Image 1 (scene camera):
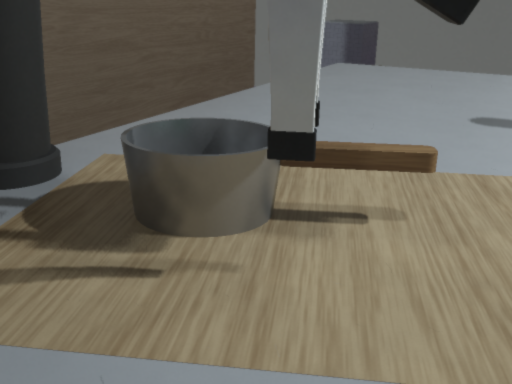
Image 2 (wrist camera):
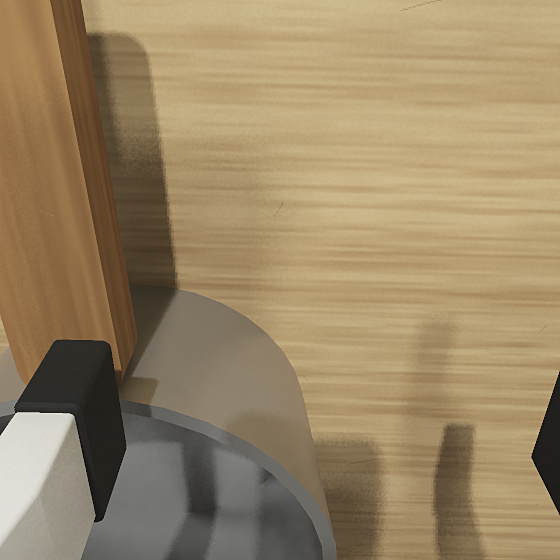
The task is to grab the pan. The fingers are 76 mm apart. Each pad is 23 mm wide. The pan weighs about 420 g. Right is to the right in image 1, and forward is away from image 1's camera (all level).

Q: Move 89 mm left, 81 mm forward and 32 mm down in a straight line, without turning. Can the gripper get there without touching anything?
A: No.
